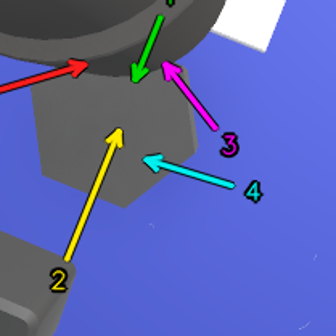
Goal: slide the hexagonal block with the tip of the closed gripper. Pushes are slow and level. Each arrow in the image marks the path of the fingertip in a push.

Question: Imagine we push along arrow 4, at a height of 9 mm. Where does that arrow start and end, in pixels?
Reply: From [232, 185] to [146, 159]

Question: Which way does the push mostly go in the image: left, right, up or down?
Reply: left

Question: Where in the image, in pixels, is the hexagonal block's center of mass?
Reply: [120, 118]

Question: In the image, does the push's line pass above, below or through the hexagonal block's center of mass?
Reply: Below it

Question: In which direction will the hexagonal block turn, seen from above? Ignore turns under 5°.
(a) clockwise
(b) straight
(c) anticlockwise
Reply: a
